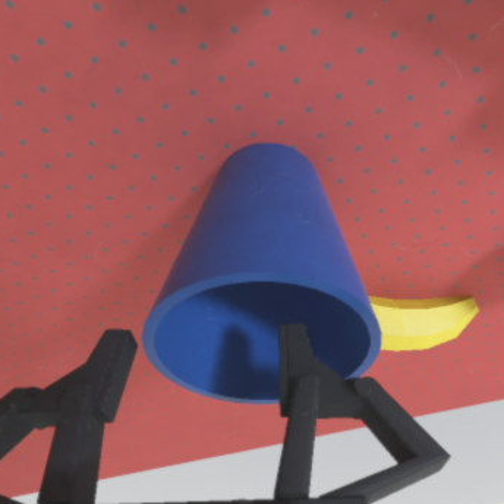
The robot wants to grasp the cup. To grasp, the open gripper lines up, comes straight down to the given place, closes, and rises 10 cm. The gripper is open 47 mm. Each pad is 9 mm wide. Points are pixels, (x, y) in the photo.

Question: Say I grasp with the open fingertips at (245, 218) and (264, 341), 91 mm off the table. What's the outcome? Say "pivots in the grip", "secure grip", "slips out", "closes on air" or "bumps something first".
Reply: closes on air
